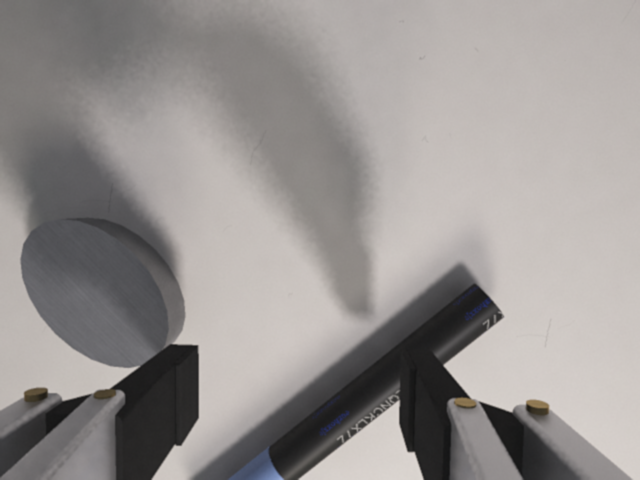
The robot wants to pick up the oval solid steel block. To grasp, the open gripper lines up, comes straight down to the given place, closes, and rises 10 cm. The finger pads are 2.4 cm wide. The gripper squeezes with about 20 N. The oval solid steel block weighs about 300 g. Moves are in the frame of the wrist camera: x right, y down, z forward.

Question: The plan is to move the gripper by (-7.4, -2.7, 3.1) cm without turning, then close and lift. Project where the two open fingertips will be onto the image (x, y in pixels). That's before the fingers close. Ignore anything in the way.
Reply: (24, 287) and (189, 290)

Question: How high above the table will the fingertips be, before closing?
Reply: 0.8 cm

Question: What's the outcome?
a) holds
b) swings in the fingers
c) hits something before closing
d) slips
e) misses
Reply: a
